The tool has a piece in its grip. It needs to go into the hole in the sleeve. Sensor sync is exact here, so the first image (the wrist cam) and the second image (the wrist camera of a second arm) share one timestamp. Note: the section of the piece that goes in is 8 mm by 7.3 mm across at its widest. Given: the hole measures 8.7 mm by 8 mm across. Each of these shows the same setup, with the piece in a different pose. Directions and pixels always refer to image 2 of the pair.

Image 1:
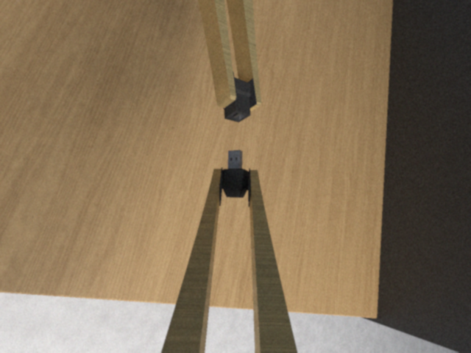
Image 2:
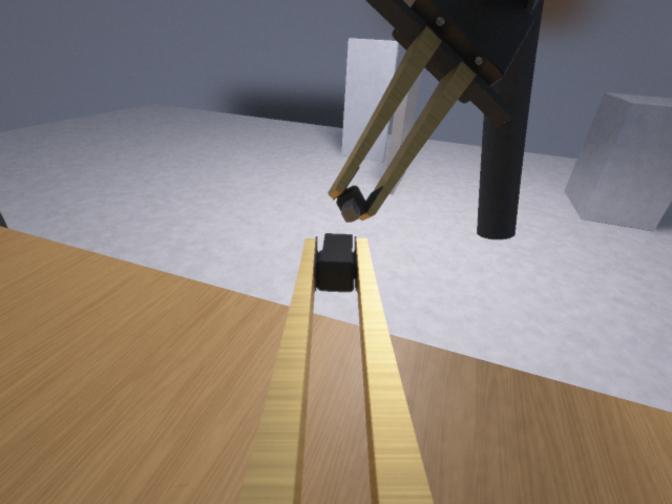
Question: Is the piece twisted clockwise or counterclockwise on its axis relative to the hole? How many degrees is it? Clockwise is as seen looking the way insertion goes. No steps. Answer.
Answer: clockwise, 29.8 degrees
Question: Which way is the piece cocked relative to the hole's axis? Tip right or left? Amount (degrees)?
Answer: left, 2.2 degrees
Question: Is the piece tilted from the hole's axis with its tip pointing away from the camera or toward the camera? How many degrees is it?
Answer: toward, 7.0 degrees
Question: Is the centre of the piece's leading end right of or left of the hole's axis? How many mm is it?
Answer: right, 4.0 mm
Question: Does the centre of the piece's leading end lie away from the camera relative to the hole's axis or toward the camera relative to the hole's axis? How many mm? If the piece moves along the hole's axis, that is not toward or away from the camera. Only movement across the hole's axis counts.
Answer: toward, 1.5 mm
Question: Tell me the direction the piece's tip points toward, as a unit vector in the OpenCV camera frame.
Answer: [-0.10, 0.49, -0.86]
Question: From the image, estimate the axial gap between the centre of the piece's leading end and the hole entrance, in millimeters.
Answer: 25.2 mm

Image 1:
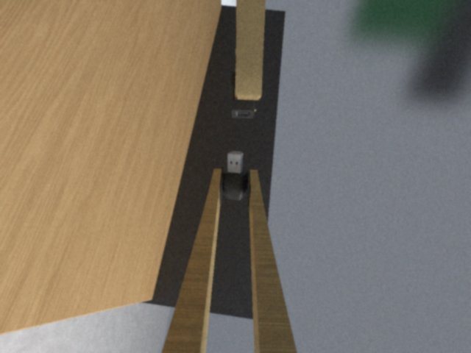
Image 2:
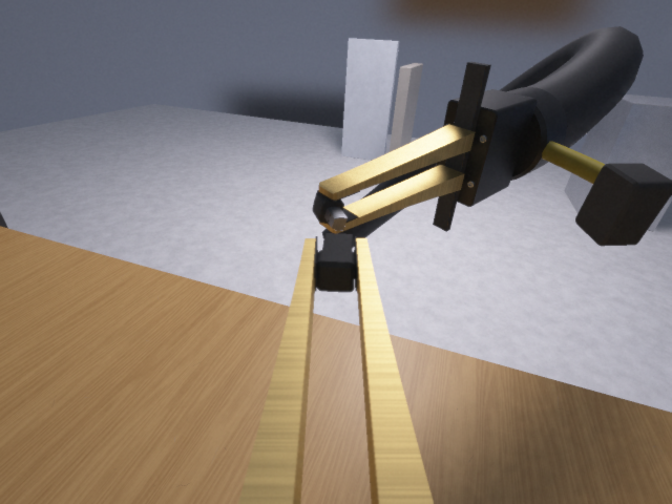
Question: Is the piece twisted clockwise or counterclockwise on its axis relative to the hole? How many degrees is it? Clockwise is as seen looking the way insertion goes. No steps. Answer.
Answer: counterclockwise, 18.0 degrees
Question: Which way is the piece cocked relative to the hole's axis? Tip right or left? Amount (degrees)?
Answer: right, 24.1 degrees
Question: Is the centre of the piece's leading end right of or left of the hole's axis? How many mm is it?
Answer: left, 0.8 mm
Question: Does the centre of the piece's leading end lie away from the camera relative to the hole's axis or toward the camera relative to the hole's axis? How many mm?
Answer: away, 3.4 mm
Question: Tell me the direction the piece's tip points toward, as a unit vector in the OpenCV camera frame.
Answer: [0.35, 0.57, -0.74]
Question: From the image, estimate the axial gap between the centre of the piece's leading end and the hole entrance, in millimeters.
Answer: 23.9 mm

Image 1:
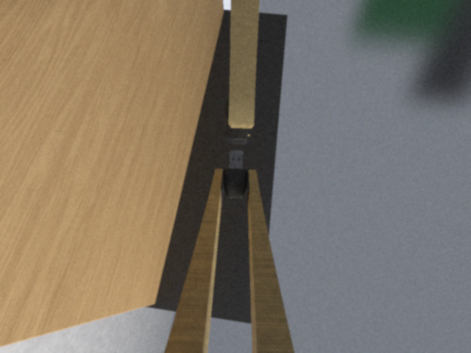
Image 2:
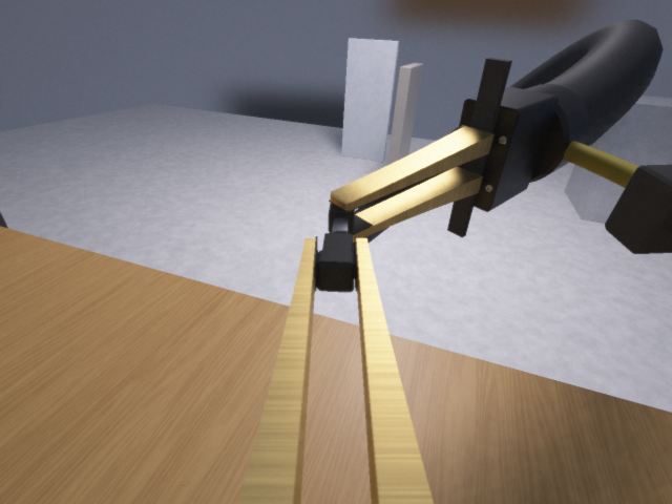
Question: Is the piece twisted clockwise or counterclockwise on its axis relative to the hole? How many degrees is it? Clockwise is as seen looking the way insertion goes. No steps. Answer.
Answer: 0.0 degrees
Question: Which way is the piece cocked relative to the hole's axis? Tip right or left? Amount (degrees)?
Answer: 0.0 degrees
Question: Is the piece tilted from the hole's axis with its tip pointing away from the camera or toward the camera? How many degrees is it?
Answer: 0.0 degrees
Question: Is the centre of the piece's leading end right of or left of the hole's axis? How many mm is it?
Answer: 0.0 mm
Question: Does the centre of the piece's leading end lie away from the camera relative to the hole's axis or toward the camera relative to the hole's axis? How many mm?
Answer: 0.0 mm
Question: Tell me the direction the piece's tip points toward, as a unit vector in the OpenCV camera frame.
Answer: [-0.07, 0.60, -0.80]
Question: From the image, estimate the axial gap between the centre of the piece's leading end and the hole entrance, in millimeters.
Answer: 6.7 mm

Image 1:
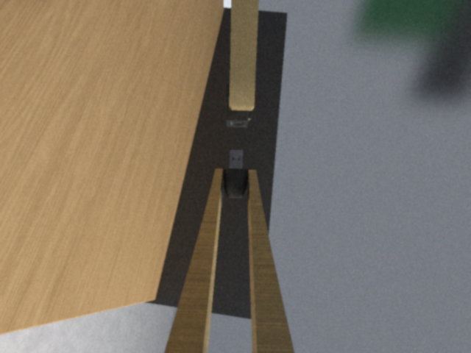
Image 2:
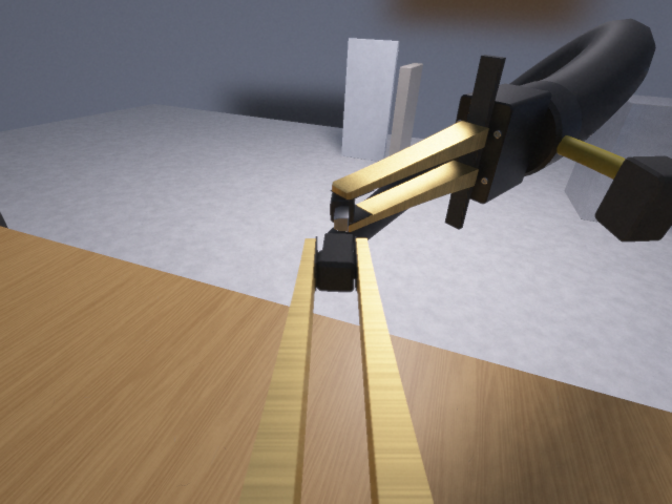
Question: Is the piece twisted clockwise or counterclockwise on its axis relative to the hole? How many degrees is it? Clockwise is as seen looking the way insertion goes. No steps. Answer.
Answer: 0.0 degrees
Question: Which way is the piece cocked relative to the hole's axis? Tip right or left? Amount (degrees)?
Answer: 0.0 degrees
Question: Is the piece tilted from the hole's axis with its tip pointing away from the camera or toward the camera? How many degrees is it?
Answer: 0.0 degrees
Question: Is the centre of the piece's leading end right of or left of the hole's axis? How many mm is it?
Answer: 0.0 mm
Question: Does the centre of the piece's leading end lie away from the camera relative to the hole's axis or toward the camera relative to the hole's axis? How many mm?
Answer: 0.0 mm
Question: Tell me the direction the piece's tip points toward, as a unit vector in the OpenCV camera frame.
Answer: [-0.07, 0.60, -0.80]
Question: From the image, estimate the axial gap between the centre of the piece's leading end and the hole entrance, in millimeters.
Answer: 18.1 mm

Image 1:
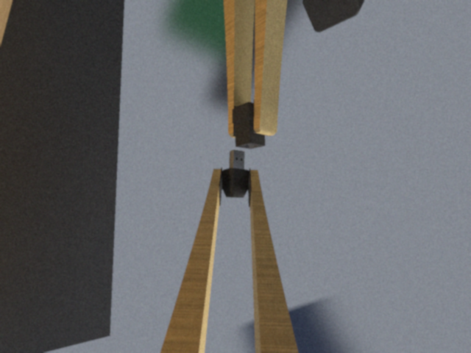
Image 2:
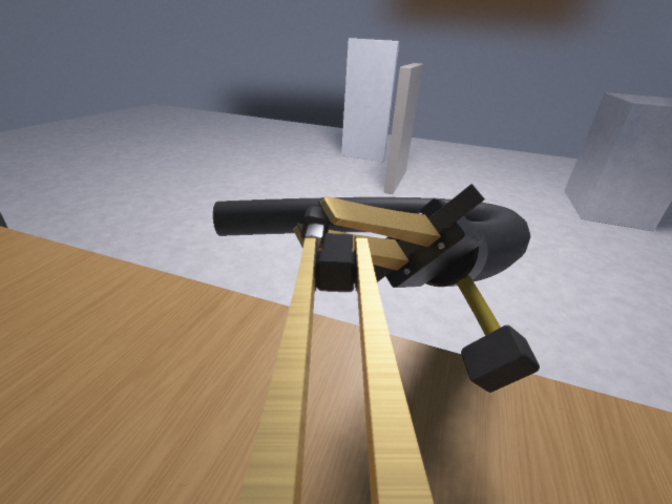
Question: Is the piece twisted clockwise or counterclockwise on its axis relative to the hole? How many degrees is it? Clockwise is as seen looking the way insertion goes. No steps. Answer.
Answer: counterclockwise, 11.3 degrees
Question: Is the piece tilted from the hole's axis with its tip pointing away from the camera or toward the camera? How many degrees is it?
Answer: toward, 4.2 degrees
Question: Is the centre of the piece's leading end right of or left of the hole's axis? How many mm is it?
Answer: left, 12.4 mm
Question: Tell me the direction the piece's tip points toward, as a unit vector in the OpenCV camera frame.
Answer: [-0.07, 0.54, -0.84]
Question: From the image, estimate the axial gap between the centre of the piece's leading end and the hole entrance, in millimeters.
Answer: 1.2 mm

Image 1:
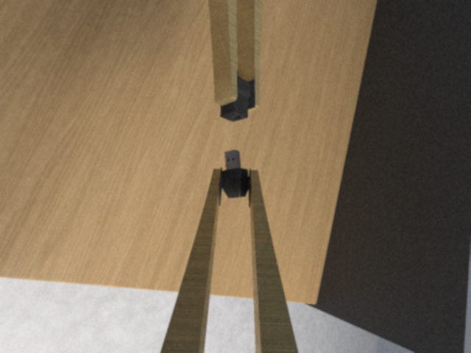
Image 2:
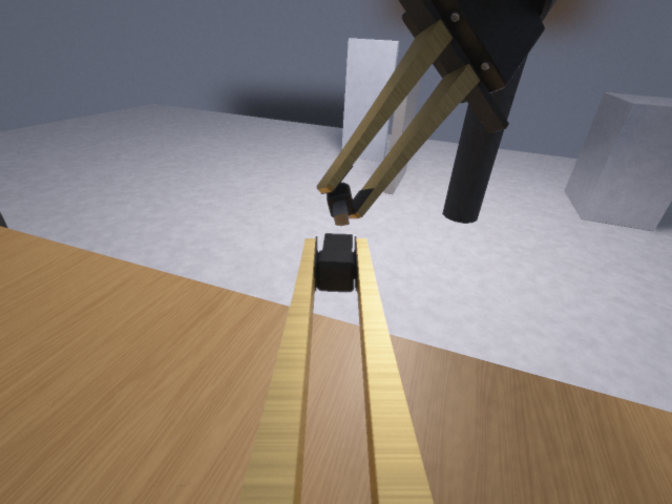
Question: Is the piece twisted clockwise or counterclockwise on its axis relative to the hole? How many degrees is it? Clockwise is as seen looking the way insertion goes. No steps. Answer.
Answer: clockwise, 11.8 degrees
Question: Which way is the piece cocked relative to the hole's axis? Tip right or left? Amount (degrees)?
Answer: right, 5.4 degrees
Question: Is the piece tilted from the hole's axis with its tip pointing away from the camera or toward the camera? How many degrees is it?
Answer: away, 4.3 degrees
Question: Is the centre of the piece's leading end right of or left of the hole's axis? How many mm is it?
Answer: left, 0.1 mm
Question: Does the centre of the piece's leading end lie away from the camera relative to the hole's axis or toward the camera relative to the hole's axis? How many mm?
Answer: 0.0 mm
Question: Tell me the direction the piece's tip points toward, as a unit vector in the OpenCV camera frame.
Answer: [0.02, 0.66, -0.75]
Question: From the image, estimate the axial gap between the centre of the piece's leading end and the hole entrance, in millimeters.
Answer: 22.6 mm
